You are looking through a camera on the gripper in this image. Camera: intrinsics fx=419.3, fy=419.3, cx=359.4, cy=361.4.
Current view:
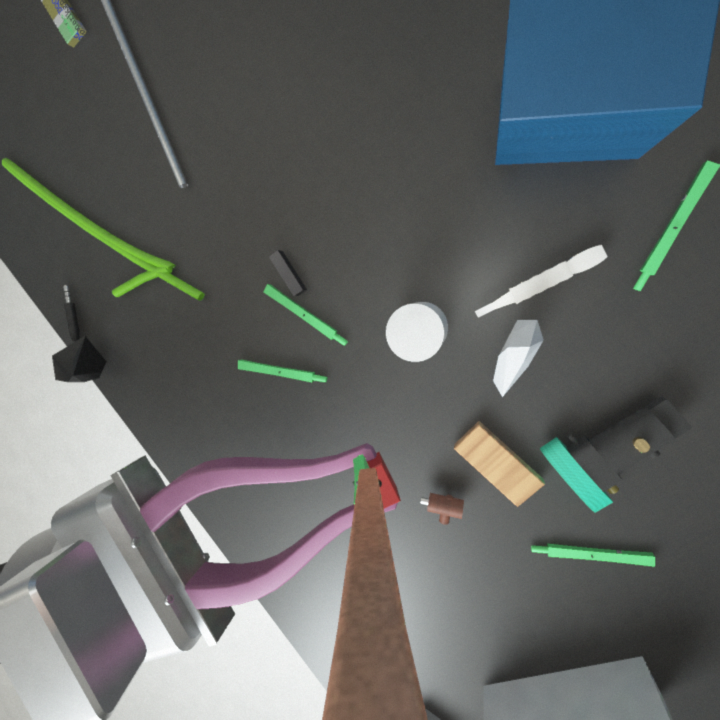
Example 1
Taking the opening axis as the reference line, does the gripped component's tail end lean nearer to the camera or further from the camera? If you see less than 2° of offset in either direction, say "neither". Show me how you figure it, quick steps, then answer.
Leading end at (360, 459)
10 mm back along its center line: (361, 464)
If it were straight, that would be at (361, 468)
The difference has a component of 3.8 px nearer to the camera
At about 2.6 px/mm, that's 3.8 / 2.6 = 1.5 mm
Its tail end leans asin(1.5 / 10) = 9° that way, so its leading end points further from the camera
=> nearer
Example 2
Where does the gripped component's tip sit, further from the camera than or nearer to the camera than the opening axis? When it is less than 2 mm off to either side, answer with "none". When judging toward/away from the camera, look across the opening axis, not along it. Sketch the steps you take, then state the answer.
Leading end at (360, 459), opening at (377, 483)
Gap along the axis ≈ 8.1 mm
Pushed straight in, it lands at (360, 453)
Its miss has a component of 32.7 px nearer to the camera
Scale that way ≈ 2.32 px/mm
Offset = 32.7 / 2.32 = 14.1 mm
=> nearer
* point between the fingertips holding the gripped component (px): (370, 494)
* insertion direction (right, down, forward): [-0.03, -0.10, 0.99]
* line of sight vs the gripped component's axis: 10°
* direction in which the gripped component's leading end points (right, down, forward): [-0.02, 0.05, 1.00]
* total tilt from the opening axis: 9°
